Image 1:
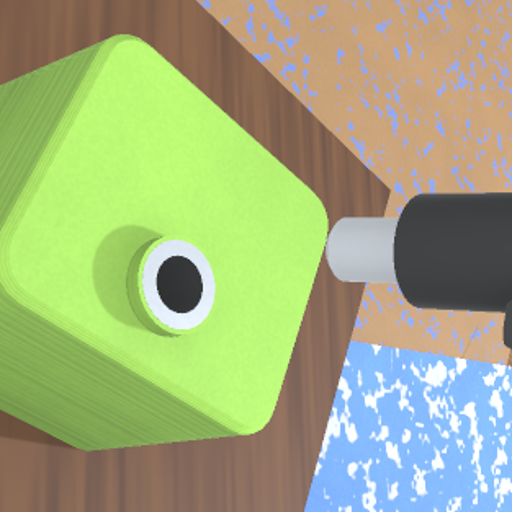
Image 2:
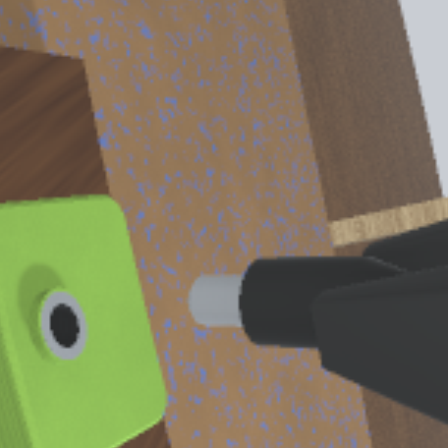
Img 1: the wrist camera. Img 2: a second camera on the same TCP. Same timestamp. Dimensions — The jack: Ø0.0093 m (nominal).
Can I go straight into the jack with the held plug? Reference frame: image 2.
Not yet. Tilt the held plug's tail end 10° toward the top of the picture and 6° away from the viewer, pivoting on its tip. Then push it straight in.
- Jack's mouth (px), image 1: (179,284)
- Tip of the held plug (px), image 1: (338,249)
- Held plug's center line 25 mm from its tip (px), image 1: (497,252)
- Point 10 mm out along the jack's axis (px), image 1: (224,274)
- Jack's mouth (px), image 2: (64,325)
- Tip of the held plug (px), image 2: (197,300)
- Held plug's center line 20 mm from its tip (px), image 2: (293,302)
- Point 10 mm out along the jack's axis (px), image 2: (101,318)
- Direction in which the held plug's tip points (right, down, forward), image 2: [-0.89, 0.01, 0.46]
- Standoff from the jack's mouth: 33.0 mm
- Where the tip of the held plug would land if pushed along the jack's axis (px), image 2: (64,325)
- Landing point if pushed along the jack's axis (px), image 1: (179,284)
